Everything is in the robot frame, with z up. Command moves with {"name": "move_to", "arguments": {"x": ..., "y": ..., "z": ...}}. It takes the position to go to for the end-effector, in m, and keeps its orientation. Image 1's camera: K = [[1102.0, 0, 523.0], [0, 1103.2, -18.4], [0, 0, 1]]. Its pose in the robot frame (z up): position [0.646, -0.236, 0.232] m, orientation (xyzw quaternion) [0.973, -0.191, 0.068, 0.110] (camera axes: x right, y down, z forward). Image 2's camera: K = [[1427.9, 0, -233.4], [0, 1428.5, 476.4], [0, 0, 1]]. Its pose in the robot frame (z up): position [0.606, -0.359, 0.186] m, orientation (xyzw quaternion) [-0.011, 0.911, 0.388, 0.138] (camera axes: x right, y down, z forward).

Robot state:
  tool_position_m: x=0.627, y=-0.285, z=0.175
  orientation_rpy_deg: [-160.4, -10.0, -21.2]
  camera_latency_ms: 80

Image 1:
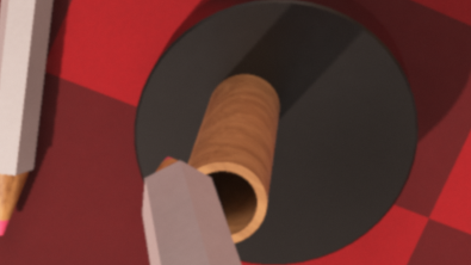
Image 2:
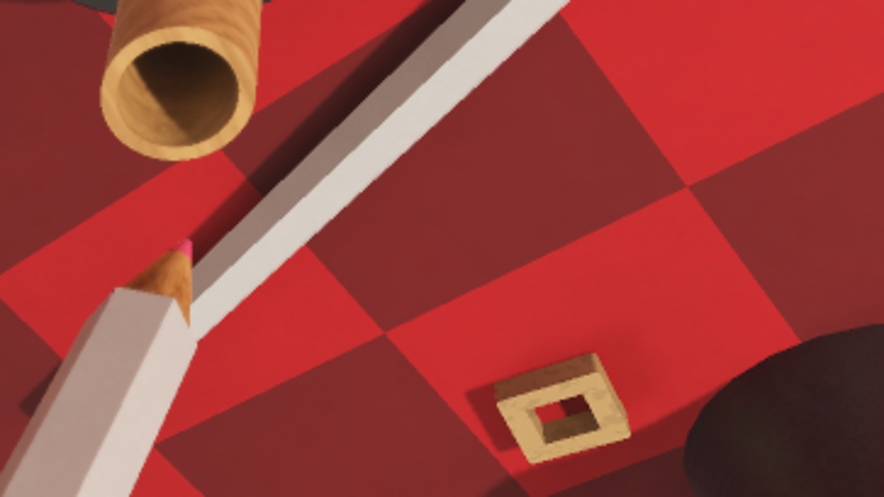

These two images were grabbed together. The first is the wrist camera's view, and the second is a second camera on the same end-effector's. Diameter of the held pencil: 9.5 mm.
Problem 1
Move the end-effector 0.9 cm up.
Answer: {"name": "move_to", "arguments": {"x": 0.627, "y": -0.285, "z": 0.184}}
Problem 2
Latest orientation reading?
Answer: [-160.4, -10.0, -21.2]
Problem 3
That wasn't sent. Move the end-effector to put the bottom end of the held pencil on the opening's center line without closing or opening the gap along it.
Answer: {"name": "move_to", "arguments": {"x": 0.629, "y": -0.296, "z": 0.175}}
